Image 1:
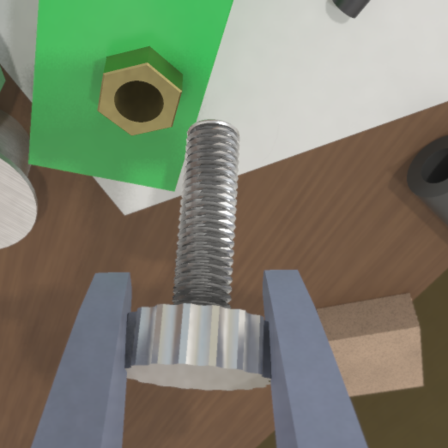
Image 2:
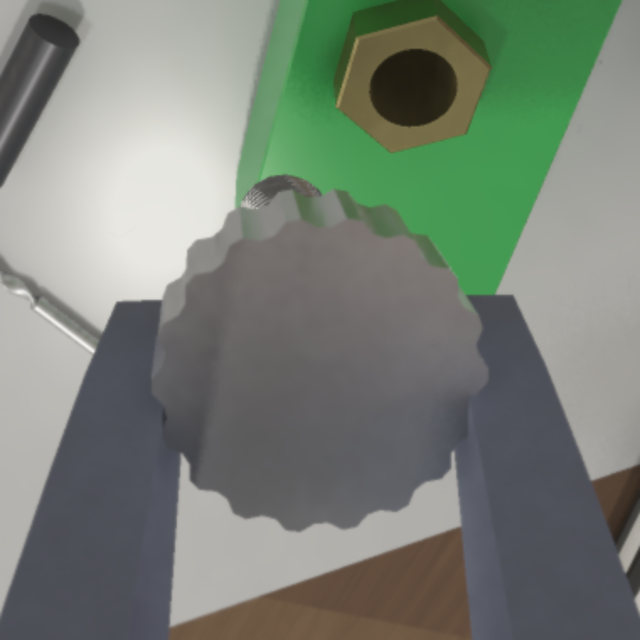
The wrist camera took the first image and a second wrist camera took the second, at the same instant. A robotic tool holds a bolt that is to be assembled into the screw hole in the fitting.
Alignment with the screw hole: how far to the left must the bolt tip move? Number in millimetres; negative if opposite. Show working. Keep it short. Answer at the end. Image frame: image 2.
Leading end at (283, 217), screw hole at (413, 88)
Gap along the axis ≈ 21.4 mm
Pushed straight in, it lands at (282, 131)
Its miss has a component of 134.6 px to the left
Scale that way ≈ 6.99 px/mm
Offset = 134.6 / 6.99 = 19.3 mm
Answer: -19.3

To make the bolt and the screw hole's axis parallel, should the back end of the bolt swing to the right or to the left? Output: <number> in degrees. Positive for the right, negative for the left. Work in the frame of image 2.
-6

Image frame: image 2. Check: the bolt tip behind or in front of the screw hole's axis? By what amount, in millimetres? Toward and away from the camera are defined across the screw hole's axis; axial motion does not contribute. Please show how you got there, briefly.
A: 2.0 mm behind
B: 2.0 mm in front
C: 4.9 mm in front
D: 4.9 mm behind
Image 2: leading end at (283, 217), screw hole at (413, 88)
Image 1: leading end at (213, 132), screw hole at (139, 102)
Let g be the gap along the axis, d the offset away from image 2's camera, and s the offset to the right in image 2
s ≈ -19.3 mm
In image 2 it looks 12.9 mm out along the axis: 0.5 g + 0.86 d + 0.1 s = 12.9
In image 1 it looks 4.0 mm out along the axis: 0.57 g - 0.79 d + 0.22 s = 4.0
Solving: g = 21.2 mm, d = 4.9 mm
Answer: D

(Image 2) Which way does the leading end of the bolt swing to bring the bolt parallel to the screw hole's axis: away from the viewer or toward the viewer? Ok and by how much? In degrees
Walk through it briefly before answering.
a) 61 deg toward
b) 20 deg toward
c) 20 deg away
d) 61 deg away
Leading end at (283, 217)
50 mm back along its center line: (318, 363)
If it were straight, that would be at (285, 523)
The difference has a component of 130.6 px toward the viewer
At about 7.68 px/mm, that's 130.6 / 7.68 = 17.0 mm
Its back end leans asin(17.0 / 50) = 20° that way, so its leading end points away from the viewer
Answer: b

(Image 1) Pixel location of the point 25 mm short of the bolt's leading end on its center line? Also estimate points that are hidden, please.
(206, 236)

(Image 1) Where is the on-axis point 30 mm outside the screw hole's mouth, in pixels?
(128, 180)

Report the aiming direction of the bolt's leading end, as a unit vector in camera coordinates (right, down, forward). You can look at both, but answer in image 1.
[0.06, -0.92, 0.39]

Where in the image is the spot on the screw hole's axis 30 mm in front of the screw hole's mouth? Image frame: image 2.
(437, 210)

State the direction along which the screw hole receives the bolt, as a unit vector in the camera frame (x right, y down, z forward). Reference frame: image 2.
[-0.05, -0.58, 0.81]

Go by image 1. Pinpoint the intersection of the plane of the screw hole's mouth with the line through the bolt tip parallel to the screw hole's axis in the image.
(212, 79)
